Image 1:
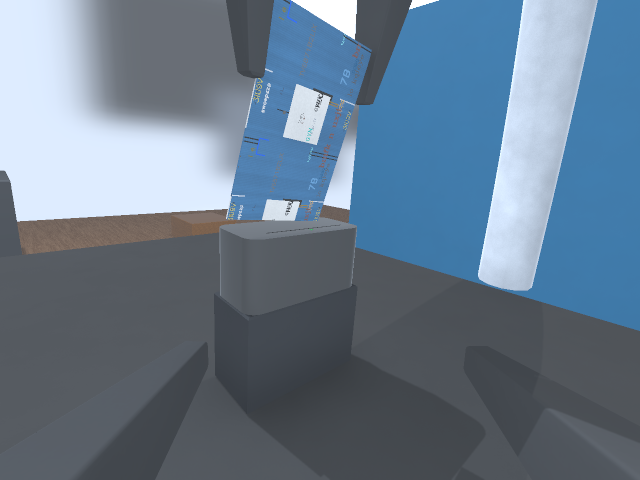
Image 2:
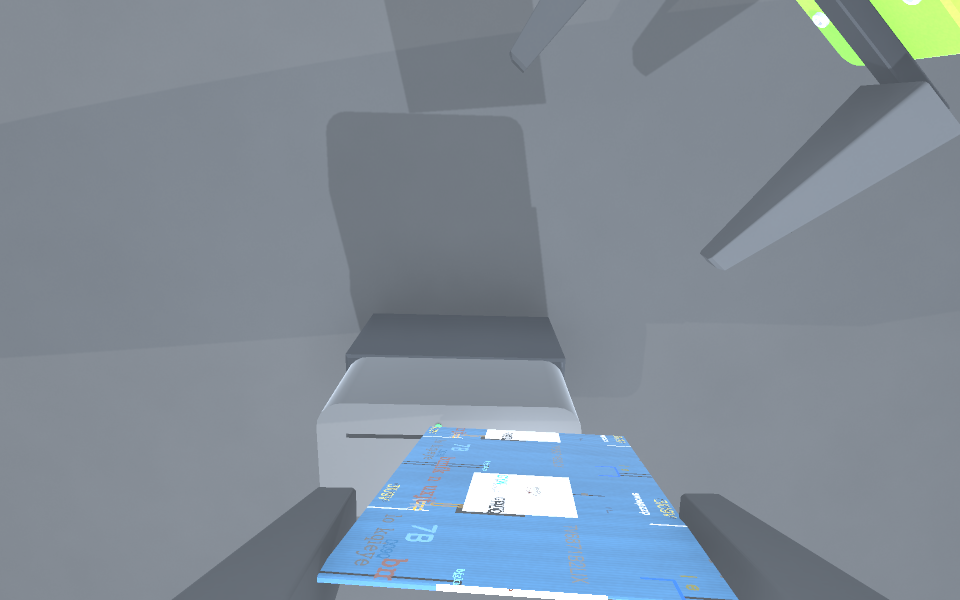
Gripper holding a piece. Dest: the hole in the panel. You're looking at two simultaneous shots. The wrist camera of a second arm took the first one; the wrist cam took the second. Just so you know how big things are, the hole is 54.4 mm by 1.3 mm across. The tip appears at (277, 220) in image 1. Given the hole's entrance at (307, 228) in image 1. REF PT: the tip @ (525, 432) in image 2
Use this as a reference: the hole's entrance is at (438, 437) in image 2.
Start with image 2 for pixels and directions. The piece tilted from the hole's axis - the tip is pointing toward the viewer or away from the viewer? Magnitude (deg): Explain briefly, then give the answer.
Tip at (525, 432)
50 mm back along its center line: (524, 494)
If it were straight, that would be at (545, 556)
The difference has a component of 55.9 px toward the viewer
At about 4.49 px/mm, that's 55.9 / 4.49 = 12.4 mm
Its tail end leans asin(12.4 / 50) = 14° that way, so its tip points away from the viewer
=> 14 degrees away
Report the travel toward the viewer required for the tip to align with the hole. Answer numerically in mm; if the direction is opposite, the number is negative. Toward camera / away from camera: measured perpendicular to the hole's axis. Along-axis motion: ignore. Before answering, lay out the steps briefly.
Image 2: tip at (525, 432), hole at (438, 437)
Image 1: tip at (277, 220), hole at (307, 228)
Let g be the gap along the axis, d the offset away from image 2's camera, and s the offset to the right in image 2
s ≈ 25.0 mm
In image 2 it looks -4.6 mm out along the axis: 0.48 g + 0.87 d - 0.14 s = -4.6
In image 1 it looks 3.2 mm out along the axis: 0.98 g + 0.15 d - 0.14 s = 3.2
Solving: g = 7.7 mm, d = -5.5 mm
=> -5.5
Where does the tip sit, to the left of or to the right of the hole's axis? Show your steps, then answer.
Tip at (525, 432), hole at (438, 437)
Gap along the axis ≈ 7.7 mm
Pushed straight in, it lands at (523, 420)
Its miss has a component of 85.0 px to the right
Scale that way ≈ 3.4 px/mm
Offset = 85.0 / 3.4 = 25.0 mm
=> Right
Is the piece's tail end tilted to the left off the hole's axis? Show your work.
Tip at (525, 432)
50 mm back along its center line: (524, 494)
If it were straight, that would be at (545, 556)
The difference has a component of 21.7 px to the left
At about 5.2 px/mm, that's 21.7 / 5.2 = 4.2 mm
Its tail end leans asin(4.2 / 50) = 5° that way, so its tip points to the right
=> Yes
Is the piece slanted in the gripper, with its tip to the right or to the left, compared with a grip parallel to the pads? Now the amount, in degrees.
5 degrees right
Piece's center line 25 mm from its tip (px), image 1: (290, 171)
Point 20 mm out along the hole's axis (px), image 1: (309, 193)
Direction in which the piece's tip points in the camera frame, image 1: [-0.29, 0.89, 0.35]
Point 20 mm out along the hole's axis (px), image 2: (432, 474)
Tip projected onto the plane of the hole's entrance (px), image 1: (276, 235)
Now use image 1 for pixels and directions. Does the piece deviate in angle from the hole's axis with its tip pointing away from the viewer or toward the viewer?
Away
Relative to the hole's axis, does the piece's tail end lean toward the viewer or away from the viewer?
Toward
